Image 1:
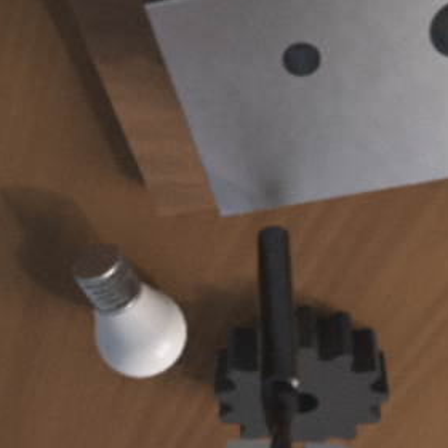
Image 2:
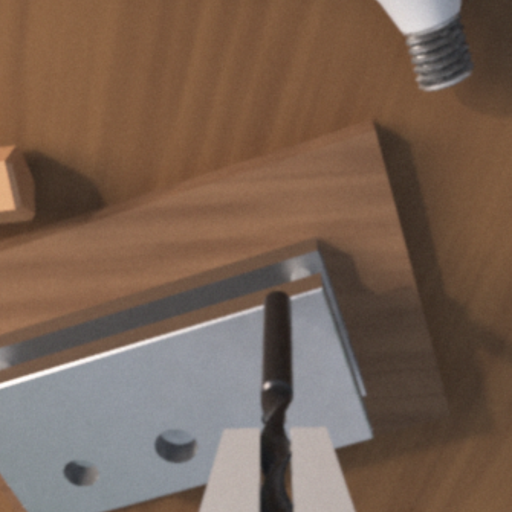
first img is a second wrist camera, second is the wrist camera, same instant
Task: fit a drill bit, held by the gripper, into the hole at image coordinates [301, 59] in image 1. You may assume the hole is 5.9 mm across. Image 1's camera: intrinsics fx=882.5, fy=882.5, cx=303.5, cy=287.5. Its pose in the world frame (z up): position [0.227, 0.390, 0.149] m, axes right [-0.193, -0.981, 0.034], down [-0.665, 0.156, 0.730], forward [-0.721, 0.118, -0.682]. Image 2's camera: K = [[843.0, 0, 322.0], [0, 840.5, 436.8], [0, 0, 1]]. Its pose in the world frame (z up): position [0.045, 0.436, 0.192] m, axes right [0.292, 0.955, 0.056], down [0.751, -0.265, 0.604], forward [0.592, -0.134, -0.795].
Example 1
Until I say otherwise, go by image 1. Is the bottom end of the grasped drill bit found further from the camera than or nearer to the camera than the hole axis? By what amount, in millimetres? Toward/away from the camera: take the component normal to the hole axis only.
further, 32.2 mm
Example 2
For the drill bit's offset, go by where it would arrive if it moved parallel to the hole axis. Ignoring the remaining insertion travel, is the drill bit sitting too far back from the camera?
Yes.
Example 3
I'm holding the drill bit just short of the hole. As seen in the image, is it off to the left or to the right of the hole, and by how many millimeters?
To the left, 5.5 mm
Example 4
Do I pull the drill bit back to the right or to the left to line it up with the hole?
right
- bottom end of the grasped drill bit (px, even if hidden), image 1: (273, 235)
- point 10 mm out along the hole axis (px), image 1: (303, 98)
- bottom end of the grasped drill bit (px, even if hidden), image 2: (277, 301)
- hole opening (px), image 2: (274, 418)
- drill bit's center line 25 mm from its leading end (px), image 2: (277, 369)
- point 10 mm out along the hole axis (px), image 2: (274, 445)
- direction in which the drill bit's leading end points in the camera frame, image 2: [-0.04, -0.61, 0.79]
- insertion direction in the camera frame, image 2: [-0.06, -0.60, 0.79]
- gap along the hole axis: 4.3 mm
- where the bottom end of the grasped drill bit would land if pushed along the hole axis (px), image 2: (277, 292)
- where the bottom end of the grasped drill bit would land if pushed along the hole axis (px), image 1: (273, 218)
